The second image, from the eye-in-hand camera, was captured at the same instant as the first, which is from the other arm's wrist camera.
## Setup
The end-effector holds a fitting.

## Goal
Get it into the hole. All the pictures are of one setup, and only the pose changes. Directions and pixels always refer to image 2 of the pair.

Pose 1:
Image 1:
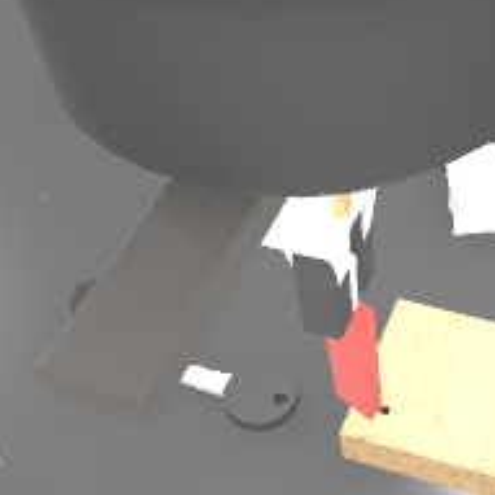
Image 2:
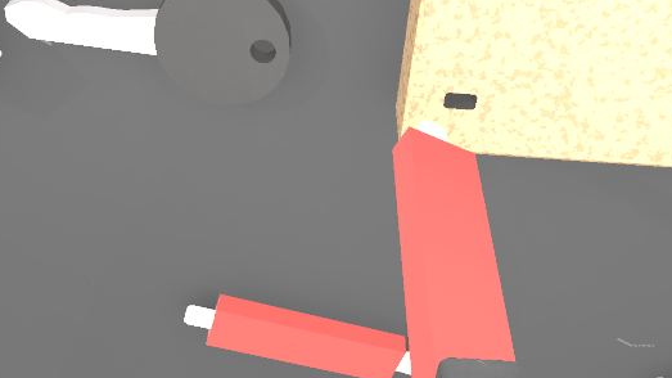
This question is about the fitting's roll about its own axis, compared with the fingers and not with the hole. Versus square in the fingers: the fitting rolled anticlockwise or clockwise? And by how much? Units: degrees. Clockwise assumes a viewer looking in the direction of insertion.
clockwise, 22°
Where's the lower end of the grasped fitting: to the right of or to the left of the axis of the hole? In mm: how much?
left, 5.0 mm
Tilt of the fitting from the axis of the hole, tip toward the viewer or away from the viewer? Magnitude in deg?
toward, 6°
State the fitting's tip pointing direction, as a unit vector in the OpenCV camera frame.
[-0.04, -0.75, 0.67]

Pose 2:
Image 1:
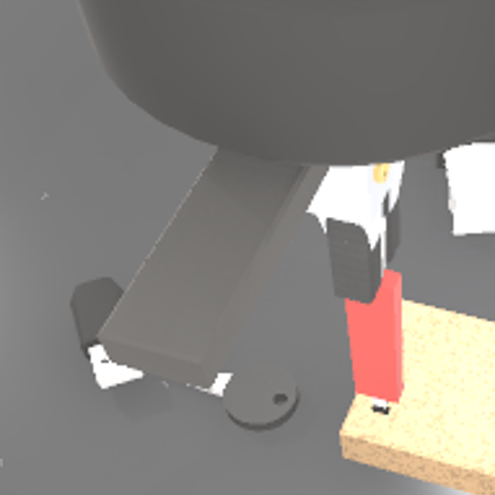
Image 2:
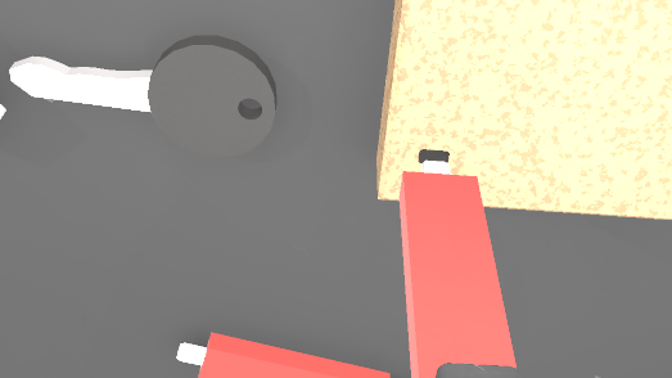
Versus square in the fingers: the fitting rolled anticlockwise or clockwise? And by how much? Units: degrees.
0°
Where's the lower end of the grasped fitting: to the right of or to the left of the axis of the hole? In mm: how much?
0.0 mm
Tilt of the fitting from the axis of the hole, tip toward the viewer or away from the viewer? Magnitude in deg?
0°
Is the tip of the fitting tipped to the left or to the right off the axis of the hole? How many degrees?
0°
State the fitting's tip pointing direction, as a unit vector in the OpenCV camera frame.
[-0.01, -0.65, 0.76]

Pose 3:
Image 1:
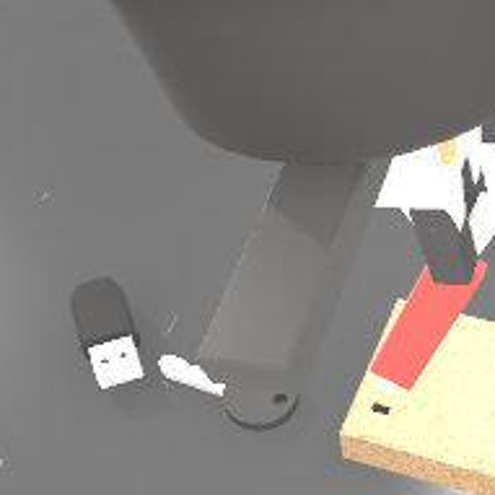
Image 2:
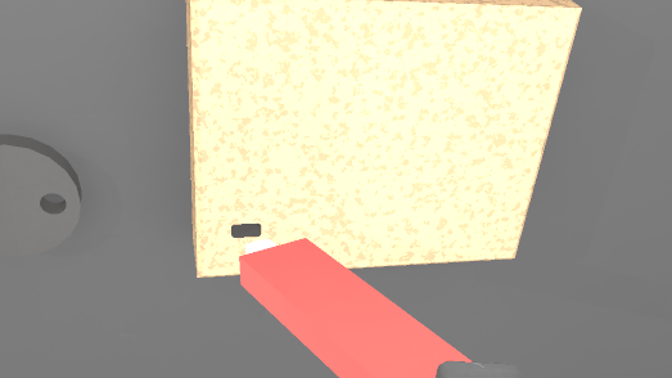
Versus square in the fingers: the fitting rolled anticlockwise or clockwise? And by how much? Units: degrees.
clockwise, 4°
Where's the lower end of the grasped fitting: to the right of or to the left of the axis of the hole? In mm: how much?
right, 0.9 mm
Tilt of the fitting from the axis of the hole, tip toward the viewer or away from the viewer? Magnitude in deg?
away, 5°
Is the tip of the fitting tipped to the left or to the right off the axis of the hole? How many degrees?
left, 21°
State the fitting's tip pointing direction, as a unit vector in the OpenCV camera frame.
[-0.57, -0.40, 0.71]

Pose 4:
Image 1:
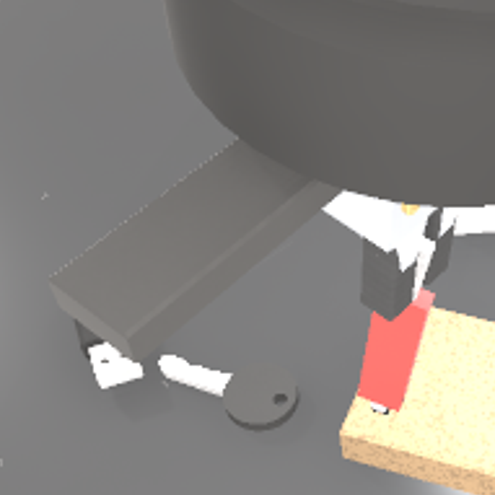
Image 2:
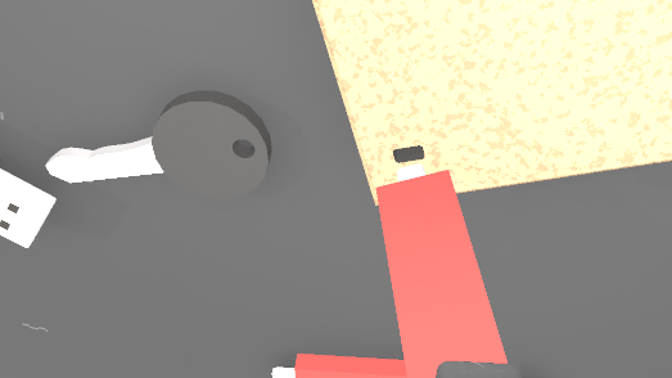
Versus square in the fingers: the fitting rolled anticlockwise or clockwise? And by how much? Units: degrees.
anticlockwise, 19°
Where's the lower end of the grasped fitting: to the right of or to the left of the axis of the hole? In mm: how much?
right, 0.3 mm
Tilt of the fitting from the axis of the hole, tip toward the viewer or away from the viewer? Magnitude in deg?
away, 2°
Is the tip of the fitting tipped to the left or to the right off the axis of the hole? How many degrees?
left, 10°
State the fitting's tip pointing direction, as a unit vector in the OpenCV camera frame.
[-0.09, -0.64, 0.76]

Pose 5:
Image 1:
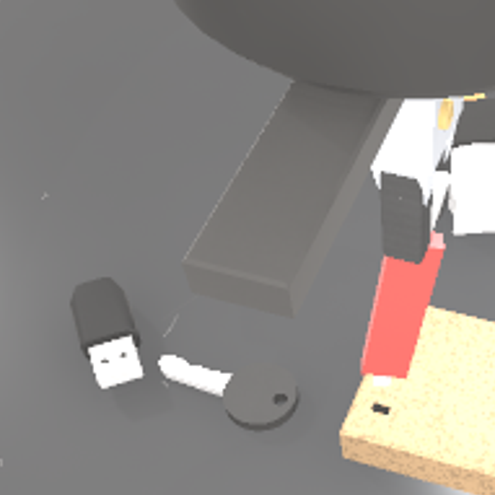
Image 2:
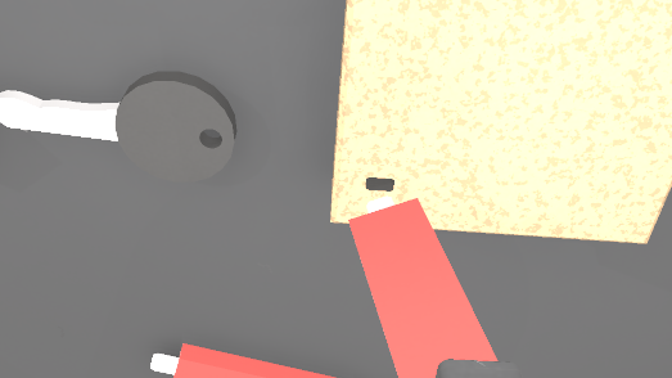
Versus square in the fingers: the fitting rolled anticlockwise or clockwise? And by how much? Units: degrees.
anticlockwise, 18°
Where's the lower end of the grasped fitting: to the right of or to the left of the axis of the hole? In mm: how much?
left, 0.3 mm
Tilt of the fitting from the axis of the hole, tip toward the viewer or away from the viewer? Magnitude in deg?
away, 6°
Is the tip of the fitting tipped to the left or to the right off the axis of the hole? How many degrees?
left, 10°
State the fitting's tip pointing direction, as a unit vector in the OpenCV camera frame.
[-0.19, -0.55, 0.81]
